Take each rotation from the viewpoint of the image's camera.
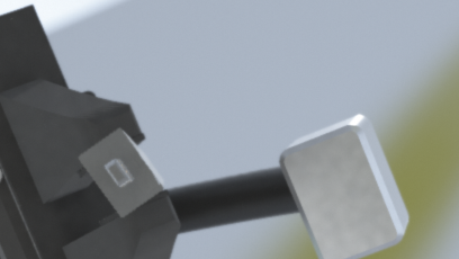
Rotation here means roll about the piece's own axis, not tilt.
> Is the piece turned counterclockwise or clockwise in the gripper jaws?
Counterclockwise
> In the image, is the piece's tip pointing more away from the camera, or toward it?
Toward
